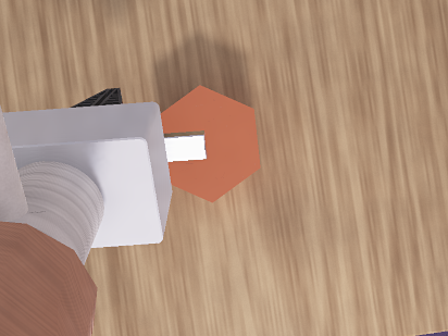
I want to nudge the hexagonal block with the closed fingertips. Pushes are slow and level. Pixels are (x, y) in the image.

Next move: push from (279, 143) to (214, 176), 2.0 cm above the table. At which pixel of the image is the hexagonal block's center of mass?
(208, 144)

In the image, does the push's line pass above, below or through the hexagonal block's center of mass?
Below it

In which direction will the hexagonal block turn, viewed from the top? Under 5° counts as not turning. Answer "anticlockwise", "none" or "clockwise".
clockwise
